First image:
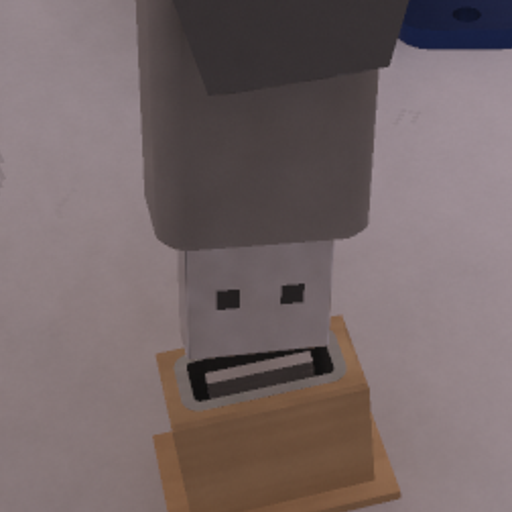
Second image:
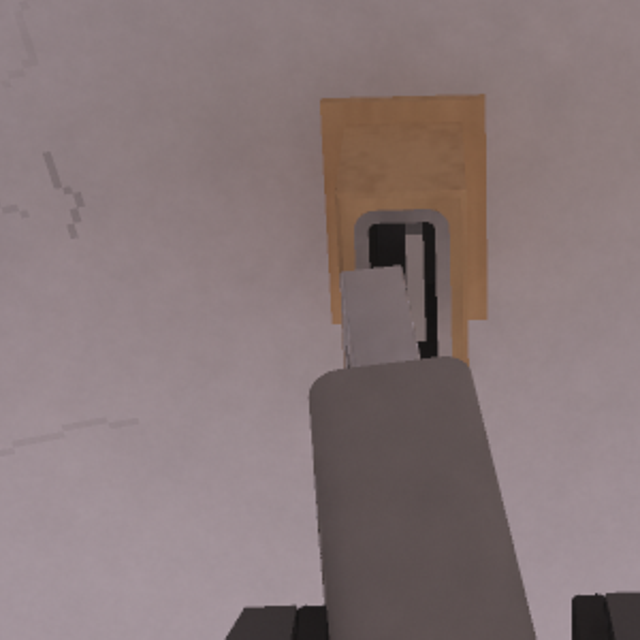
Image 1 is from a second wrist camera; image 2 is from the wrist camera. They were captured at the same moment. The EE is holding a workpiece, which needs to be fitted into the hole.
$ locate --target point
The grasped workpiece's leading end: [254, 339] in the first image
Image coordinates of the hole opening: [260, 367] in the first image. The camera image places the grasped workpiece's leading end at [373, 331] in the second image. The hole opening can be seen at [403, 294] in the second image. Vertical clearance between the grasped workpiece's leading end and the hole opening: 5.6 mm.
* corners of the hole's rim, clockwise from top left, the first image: [185, 363], [322, 334], [335, 372], [194, 403]
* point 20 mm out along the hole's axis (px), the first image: [234, 186]
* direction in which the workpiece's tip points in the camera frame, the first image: [-0.09, 0.81, 0.58]
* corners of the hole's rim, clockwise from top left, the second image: [367, 223], [434, 221], [438, 363], [374, 365]
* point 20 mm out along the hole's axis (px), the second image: [398, 462]
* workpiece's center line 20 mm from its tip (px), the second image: [408, 551]
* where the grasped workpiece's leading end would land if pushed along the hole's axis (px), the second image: [376, 291]
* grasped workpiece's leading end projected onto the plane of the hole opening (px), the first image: [261, 385]

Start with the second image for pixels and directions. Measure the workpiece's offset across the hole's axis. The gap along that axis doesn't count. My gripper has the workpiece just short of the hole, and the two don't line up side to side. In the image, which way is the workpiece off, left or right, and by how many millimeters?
Left, 2.1 mm

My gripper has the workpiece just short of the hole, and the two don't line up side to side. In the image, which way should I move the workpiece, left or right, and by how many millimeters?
Right, 2.1 mm

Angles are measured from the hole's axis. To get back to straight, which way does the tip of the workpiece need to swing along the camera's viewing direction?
Away from the camera

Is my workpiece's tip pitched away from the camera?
No.

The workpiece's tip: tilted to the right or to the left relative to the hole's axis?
left

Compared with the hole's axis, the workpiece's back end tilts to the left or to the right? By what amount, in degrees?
right, 9 deg

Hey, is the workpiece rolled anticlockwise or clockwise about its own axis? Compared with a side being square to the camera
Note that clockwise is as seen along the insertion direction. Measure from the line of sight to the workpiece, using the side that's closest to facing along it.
clockwise

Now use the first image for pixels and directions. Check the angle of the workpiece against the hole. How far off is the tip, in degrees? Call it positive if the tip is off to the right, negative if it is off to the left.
-7°
